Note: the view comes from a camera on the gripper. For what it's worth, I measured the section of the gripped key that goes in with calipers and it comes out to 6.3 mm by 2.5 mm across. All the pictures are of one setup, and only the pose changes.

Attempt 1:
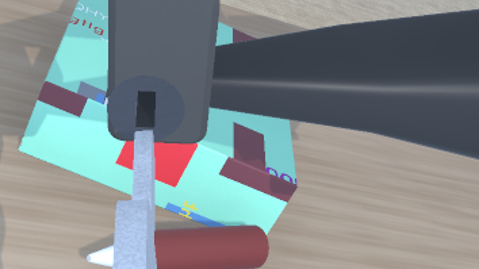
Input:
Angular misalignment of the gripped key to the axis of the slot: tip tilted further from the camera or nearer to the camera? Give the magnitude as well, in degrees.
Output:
Further, 1°
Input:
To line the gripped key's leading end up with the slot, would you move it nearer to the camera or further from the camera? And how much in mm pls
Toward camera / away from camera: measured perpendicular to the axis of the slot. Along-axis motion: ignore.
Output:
Nearer, 1.4 mm

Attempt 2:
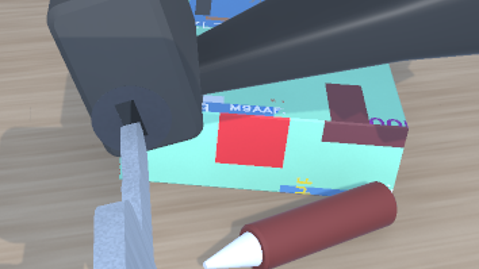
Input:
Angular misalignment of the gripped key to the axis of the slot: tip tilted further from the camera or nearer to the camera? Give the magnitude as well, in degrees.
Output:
0°
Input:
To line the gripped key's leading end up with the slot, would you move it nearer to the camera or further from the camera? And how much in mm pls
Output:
Nearer, 1.4 mm

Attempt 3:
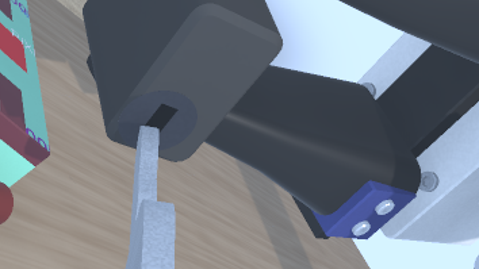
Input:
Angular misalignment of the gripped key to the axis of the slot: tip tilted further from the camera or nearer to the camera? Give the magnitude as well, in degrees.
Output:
Further, 10°
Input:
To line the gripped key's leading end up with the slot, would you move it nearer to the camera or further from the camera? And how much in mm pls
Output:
Nearer, 1.0 mm

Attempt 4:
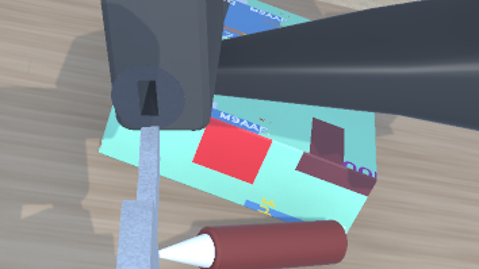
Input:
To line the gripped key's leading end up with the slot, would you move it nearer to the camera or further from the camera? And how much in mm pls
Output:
Further, 1.4 mm

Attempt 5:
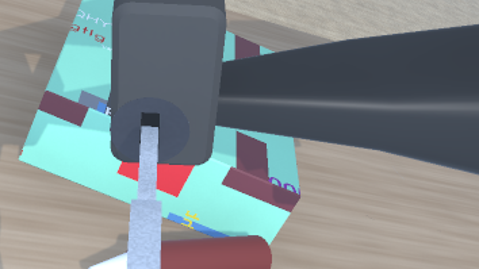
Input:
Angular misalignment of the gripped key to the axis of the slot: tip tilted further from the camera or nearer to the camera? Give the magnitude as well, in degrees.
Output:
0°
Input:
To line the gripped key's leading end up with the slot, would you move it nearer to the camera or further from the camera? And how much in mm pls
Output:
0.0 mm

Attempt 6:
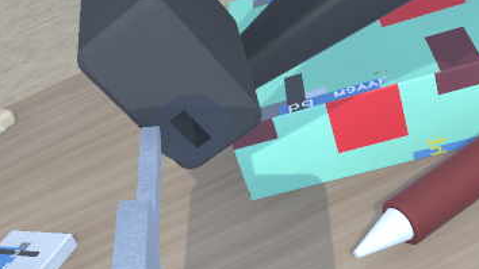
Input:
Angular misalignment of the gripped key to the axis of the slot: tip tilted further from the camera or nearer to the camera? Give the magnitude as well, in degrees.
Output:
Nearer, 3°
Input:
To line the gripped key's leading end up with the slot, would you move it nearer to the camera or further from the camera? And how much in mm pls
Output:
Further, 1.1 mm

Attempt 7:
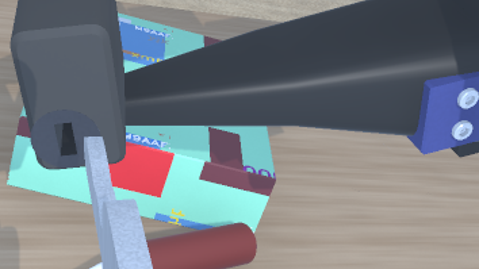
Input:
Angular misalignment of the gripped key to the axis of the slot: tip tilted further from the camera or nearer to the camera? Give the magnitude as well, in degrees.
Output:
Further, 2°
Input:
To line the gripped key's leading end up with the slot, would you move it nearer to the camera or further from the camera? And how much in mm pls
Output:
Further, 9.8 mm

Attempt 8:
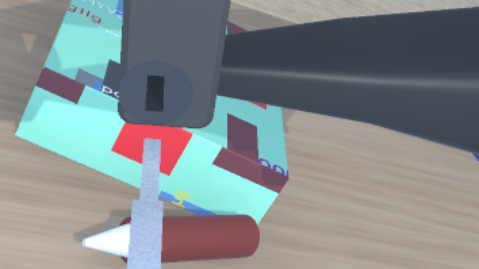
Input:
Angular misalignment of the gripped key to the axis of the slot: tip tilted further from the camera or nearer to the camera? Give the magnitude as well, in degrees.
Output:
Further, 4°
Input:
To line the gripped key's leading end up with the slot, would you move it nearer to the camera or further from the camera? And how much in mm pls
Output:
Nearer, 2.2 mm
